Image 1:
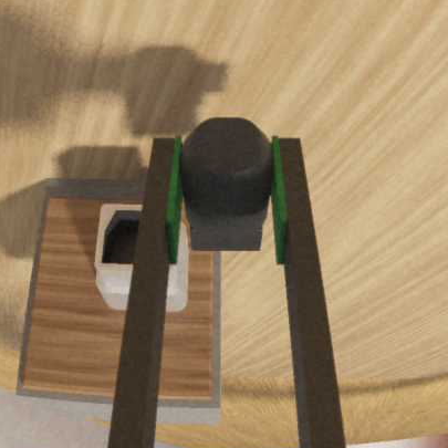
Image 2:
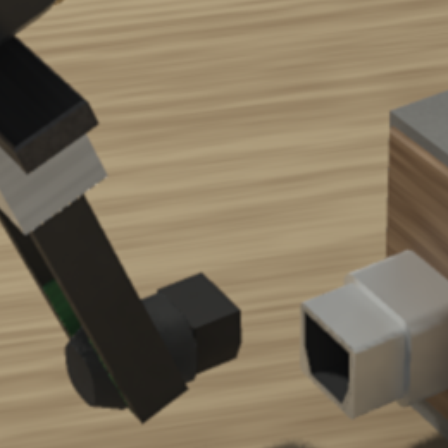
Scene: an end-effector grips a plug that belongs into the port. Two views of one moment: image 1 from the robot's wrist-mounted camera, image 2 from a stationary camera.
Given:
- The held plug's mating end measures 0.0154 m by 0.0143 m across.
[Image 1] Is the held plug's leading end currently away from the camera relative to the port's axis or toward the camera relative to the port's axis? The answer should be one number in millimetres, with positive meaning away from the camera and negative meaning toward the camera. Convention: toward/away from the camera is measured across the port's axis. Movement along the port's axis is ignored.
-4.9
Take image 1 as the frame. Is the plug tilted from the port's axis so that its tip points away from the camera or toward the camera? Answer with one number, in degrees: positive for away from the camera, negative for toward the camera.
-1
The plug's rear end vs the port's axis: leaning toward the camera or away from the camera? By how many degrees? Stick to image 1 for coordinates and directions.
away, 1°
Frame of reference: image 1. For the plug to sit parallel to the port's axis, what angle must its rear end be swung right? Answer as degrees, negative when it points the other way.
0
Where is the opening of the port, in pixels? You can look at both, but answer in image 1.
[135, 237]
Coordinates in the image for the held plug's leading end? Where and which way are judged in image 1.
[226, 223]
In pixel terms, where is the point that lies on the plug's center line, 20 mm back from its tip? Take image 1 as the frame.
[226, 180]
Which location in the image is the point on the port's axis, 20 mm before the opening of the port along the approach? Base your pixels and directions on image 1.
[124, 200]
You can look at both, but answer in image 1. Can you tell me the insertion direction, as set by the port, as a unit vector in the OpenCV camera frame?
[0.00, 0.63, 0.78]
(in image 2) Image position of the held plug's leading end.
[223, 317]
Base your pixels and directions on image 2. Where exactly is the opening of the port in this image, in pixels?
[326, 360]
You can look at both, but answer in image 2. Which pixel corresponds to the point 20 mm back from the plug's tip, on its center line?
[139, 351]
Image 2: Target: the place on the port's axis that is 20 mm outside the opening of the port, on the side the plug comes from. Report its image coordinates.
[242, 395]
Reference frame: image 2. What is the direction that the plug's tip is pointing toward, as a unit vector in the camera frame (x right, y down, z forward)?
[0.86, -0.30, 0.41]
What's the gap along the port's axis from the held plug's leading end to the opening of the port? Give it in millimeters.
10.7 mm
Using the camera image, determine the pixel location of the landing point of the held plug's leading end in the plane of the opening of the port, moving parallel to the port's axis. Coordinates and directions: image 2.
[266, 300]
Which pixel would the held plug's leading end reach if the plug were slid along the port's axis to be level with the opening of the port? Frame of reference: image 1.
[225, 241]
